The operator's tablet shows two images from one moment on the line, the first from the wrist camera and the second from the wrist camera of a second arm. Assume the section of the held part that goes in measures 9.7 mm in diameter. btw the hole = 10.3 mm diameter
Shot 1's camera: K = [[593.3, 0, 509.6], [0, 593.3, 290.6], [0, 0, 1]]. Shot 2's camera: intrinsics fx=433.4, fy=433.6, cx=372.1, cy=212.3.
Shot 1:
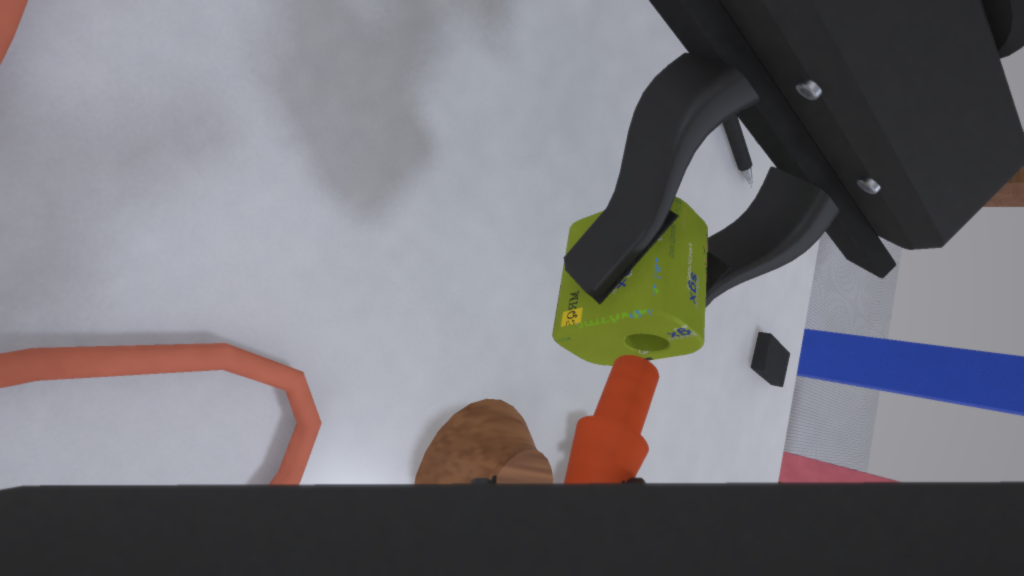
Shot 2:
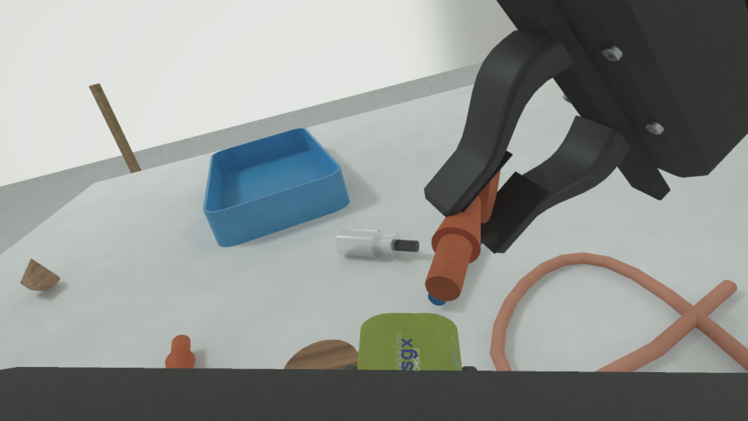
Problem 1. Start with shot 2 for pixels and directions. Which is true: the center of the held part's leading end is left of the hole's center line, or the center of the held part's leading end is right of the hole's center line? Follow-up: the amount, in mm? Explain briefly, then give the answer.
Tip at (442, 288), hole at (399, 341)
Gap along the axis ≈ 11.8 mm
Pushed straight in, it lands at (446, 327)
Its miss has a component of 47.7 px right
Scale that way ≈ 4.06 px/mm
Offset = 47.7 / 4.06 = 11.7 mm
Answer: right, 11.7 mm
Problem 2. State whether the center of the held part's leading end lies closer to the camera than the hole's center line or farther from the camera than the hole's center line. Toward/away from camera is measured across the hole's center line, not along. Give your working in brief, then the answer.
Shot 2: tip at (442, 288), hole at (399, 341)
Shot 1: tip at (636, 369), hole at (646, 343)
Let g be the gap along the axis, d the offset away from shot 2's camera, and s the offset to the right in shot 2
s ≈ 11.7 mm
In shot 2 it looks 13.4 mm out along the axis: 0.84 g - 0.53 d + 0.03 s = 13.4
In shot 1 it looks -1.5 mm across the axis (right is positive): -0.84 d - 0.54 s = -1.5
Solving: g = 11.9 mm, d = -5.7 mm
Answer: closer
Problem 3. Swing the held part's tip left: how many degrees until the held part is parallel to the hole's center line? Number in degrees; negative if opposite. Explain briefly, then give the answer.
Tip at (442, 288)
30 mm back along its center line: (463, 219)
If it were straight, that would be at (435, 213)
The difference has a component of 28.4 px right
At about 3.23 px/mm, that's 28.4 / 3.23 = 8.8 mm
Its rear end leans asin(8.8 / 30) = 17° that way, so its tip points left
Answer: -17
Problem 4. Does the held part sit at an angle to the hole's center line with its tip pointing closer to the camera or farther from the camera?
closer
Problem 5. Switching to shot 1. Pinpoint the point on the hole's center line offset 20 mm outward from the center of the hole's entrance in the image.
(639, 426)
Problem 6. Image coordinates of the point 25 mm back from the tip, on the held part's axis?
(598, 475)
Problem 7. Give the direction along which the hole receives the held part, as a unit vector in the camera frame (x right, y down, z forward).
[0.18, -0.87, 0.46]
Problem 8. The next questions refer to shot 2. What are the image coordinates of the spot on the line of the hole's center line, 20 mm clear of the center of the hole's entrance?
(399, 280)
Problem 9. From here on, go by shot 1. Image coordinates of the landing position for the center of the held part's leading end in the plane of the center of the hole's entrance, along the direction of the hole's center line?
(641, 318)
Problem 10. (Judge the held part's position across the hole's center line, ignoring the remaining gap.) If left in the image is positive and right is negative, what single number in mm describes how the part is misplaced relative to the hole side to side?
+1.6 mm
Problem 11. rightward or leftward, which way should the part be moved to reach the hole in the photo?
rightward
